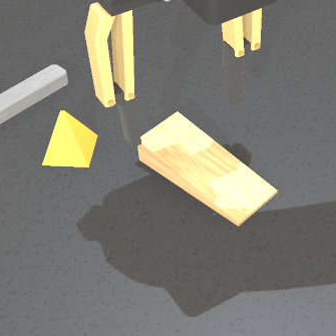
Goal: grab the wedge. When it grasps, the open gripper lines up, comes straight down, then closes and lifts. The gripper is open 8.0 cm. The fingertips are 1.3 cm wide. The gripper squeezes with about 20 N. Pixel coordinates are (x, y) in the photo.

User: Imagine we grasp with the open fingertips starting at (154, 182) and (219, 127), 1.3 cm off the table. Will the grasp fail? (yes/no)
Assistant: no
